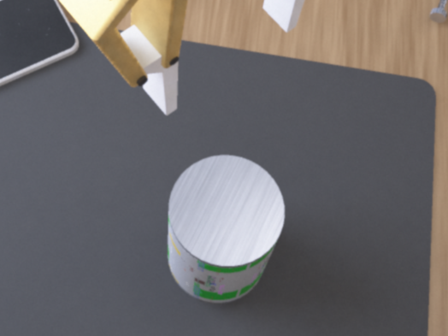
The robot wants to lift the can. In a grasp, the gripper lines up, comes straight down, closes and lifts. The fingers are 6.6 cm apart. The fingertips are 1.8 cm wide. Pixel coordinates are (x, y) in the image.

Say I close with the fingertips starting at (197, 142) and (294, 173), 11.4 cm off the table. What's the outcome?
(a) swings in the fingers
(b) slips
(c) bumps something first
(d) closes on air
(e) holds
d
